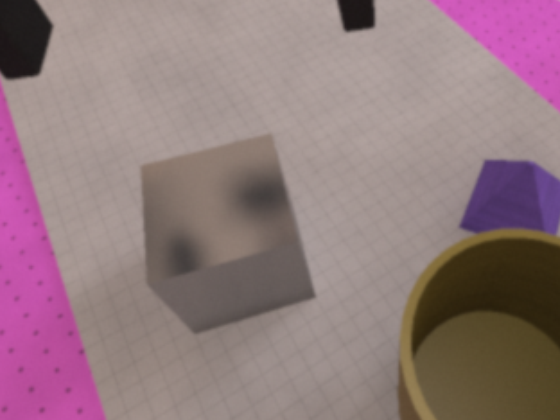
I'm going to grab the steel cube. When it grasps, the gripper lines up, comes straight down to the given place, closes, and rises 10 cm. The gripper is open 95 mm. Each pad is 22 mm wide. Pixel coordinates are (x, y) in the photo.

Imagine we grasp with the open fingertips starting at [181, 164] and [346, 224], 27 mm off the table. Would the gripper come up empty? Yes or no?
Yes
